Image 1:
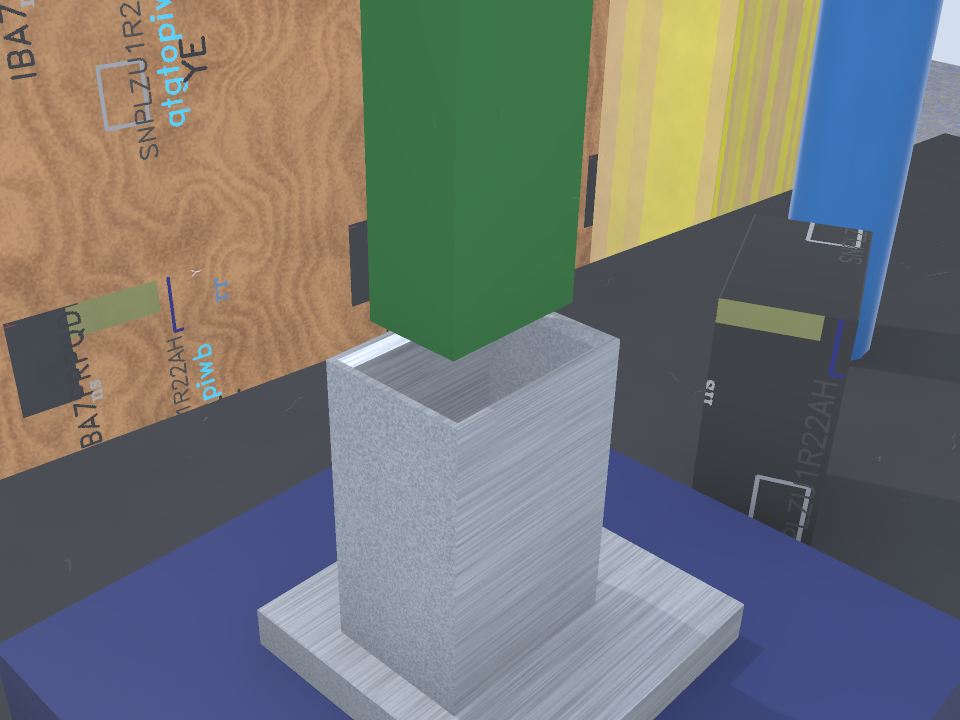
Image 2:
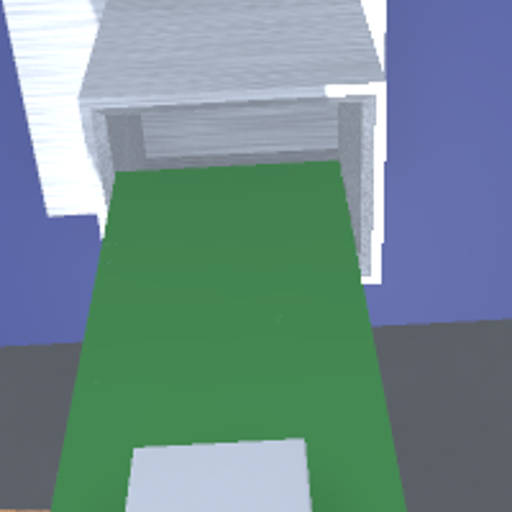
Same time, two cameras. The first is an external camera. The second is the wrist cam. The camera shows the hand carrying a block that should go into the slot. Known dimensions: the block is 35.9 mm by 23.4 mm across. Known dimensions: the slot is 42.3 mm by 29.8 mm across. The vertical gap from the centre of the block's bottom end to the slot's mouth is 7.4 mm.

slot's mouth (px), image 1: (476, 349)
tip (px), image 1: (473, 311)
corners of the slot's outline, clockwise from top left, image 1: (351, 359), (491, 295), (595, 339), (457, 415)
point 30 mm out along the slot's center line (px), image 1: (479, 213)
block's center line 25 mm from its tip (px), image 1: (475, 196)
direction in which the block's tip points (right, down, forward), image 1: [-0.02, 0.87, 0.49]
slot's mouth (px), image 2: (239, 198)
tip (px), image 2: (232, 231)
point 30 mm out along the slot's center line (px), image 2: (241, 290)
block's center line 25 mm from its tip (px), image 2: (233, 313)
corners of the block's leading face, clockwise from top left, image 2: (115, 171), (339, 160), (339, 286), (135, 297)
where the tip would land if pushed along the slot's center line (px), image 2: (232, 211)
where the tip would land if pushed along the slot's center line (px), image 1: (472, 343)

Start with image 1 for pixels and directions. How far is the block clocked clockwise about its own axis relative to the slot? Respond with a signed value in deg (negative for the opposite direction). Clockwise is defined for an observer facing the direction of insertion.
0

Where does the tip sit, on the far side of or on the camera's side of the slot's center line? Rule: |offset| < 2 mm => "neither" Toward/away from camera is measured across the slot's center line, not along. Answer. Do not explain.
far side

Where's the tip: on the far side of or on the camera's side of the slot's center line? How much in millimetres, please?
2.6 mm to the far side

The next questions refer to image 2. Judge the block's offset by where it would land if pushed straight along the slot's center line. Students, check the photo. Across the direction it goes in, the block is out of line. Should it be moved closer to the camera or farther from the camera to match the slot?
Closer

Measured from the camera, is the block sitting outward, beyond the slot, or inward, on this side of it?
Outward
